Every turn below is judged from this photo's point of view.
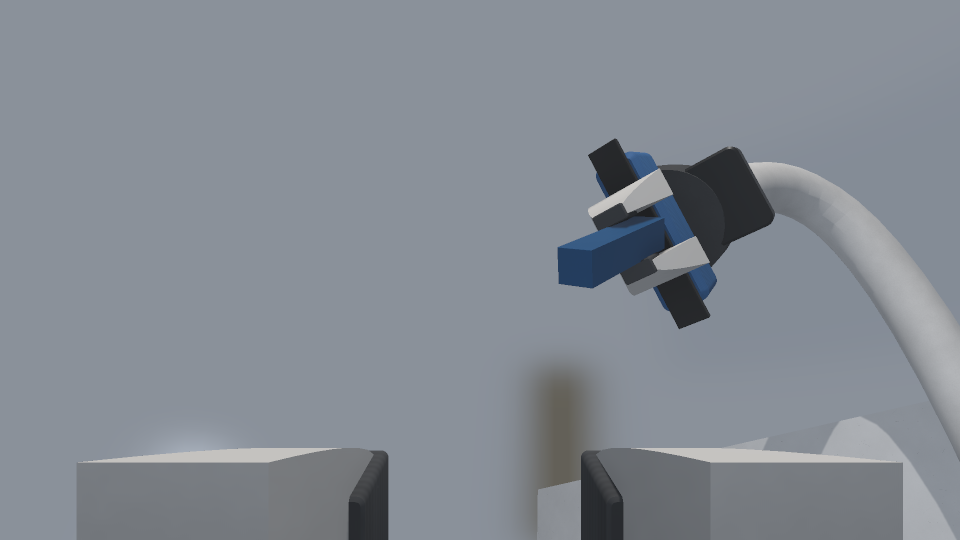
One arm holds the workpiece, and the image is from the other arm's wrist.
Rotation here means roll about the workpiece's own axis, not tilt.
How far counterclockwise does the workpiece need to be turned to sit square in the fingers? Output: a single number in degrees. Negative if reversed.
29.1
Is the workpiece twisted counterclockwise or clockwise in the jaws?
clockwise
